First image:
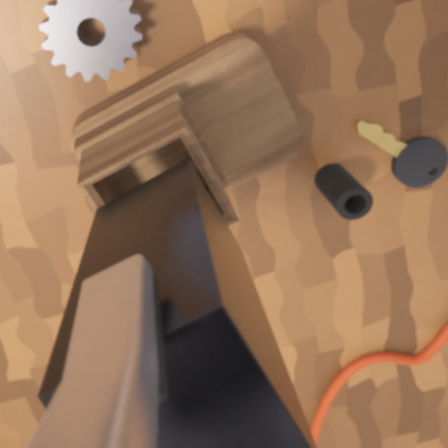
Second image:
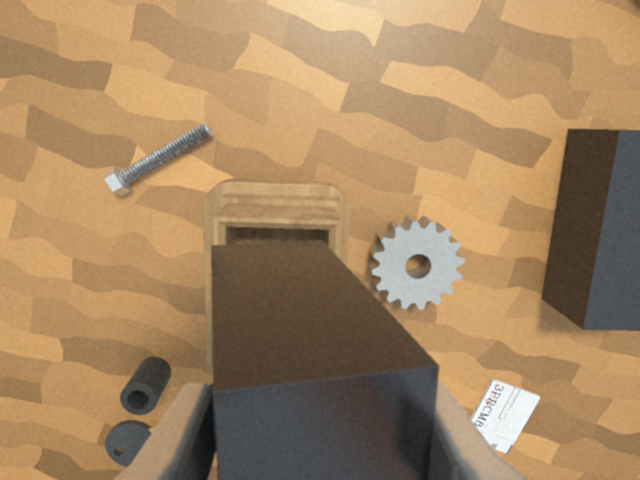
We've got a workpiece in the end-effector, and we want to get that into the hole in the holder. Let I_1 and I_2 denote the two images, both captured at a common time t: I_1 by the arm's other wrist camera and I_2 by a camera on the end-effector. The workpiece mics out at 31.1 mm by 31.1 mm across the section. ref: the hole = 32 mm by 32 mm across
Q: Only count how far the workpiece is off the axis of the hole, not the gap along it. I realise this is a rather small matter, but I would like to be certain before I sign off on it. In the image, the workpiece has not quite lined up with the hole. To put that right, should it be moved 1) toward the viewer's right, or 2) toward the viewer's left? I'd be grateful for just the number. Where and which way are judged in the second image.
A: 1
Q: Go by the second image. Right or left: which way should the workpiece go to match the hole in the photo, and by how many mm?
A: Right, 1 mm
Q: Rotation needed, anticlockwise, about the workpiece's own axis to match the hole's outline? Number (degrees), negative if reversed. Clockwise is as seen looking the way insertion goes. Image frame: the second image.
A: -1
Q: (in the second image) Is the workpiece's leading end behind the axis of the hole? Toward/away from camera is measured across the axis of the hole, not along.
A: Yes
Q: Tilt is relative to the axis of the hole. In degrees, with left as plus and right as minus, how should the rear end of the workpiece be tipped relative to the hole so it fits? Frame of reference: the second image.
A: +11°
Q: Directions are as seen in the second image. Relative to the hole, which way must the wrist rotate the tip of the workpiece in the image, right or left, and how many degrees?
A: Right, 11 degrees
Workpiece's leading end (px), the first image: (168, 227)
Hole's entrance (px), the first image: (159, 202)
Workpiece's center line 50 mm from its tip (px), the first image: (175, 337)
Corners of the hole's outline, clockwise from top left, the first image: (91, 187), (181, 140), (226, 217), (140, 260)
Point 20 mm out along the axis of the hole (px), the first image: (167, 240)
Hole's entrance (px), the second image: (276, 279)
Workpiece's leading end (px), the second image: (268, 294)
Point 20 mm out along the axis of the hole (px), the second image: (272, 303)
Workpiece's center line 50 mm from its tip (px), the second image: (301, 390)
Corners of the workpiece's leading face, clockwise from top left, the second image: (210, 245), (322, 239), (320, 338), (216, 349)
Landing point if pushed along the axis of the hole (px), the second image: (271, 280)
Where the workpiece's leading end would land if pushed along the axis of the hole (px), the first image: (163, 205)
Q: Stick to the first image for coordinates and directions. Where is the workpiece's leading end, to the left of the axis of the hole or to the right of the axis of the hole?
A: Right
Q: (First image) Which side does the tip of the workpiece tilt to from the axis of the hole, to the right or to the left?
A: Right
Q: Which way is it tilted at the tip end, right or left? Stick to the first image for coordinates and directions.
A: right
